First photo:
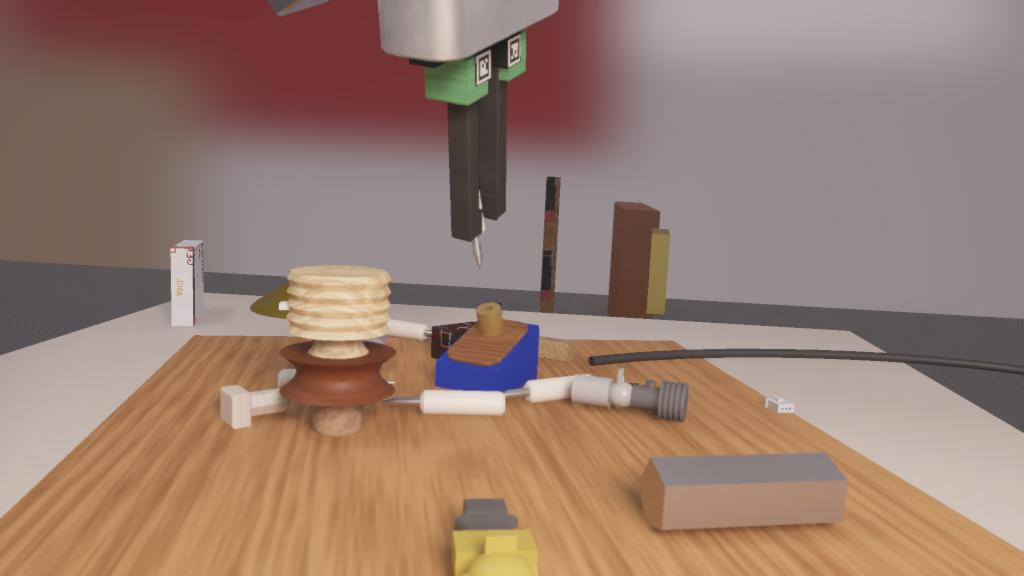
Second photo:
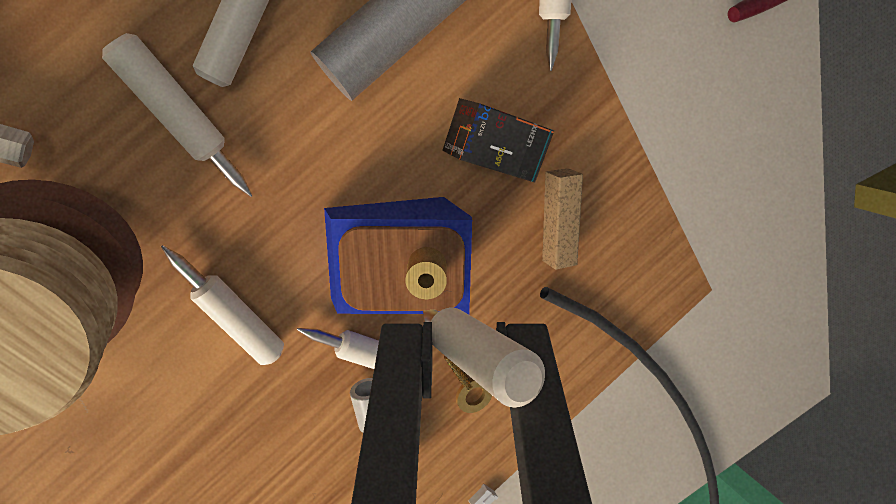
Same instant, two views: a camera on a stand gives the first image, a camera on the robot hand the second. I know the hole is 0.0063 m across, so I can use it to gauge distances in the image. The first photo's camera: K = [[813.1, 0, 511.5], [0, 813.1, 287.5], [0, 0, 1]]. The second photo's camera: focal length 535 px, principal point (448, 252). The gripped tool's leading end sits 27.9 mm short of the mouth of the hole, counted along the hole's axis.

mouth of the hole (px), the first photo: (488, 308)
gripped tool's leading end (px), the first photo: (480, 268)
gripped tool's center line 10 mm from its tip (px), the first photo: (477, 252)
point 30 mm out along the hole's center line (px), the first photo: (481, 266)
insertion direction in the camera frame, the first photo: [0.12, 0.89, 0.45]
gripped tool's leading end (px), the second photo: (424, 311)
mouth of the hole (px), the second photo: (426, 280)
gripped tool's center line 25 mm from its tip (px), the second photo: (451, 331)
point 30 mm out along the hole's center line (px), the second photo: (423, 318)
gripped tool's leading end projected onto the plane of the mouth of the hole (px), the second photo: (426, 277)
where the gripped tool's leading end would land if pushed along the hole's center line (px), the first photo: (486, 308)
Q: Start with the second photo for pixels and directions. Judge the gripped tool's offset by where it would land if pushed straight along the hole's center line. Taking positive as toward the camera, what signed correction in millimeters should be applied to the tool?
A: -1 mm
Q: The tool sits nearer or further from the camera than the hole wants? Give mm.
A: Nearer, 1 mm.
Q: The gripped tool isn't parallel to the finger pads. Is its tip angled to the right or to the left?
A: left
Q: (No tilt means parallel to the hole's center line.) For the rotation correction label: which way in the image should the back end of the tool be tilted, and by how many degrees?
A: Left, 20.0°
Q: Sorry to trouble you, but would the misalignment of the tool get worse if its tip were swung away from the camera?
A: Yes
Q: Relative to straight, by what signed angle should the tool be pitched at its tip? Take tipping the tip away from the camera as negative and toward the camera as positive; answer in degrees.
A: +15.2°
